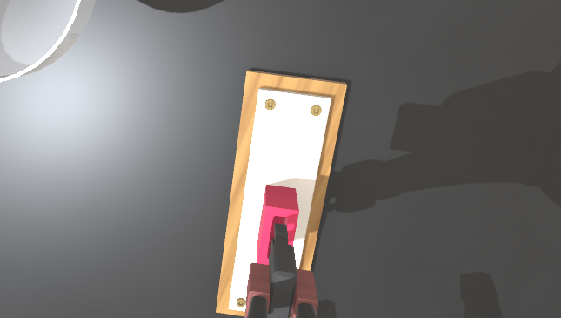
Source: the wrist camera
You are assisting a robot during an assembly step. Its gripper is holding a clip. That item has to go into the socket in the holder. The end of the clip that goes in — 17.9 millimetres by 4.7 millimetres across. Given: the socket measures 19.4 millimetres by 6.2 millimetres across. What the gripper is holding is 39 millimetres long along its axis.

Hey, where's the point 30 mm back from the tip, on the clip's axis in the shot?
(279, 287)
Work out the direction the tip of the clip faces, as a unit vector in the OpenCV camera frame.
[0.08, -0.30, 0.95]
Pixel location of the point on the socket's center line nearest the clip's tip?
(277, 242)
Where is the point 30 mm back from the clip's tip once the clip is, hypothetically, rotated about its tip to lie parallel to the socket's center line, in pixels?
(279, 287)
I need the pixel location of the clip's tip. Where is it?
(277, 242)
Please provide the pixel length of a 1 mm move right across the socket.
2.5
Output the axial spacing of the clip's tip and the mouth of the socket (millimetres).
3 mm
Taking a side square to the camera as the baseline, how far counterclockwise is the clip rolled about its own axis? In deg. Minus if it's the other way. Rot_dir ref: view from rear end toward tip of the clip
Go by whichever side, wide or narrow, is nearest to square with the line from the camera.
-11
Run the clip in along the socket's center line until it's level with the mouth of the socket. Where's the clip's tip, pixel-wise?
(277, 238)
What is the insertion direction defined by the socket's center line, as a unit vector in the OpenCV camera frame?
[0.08, -0.30, 0.95]
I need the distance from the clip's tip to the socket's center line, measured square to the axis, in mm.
0 mm
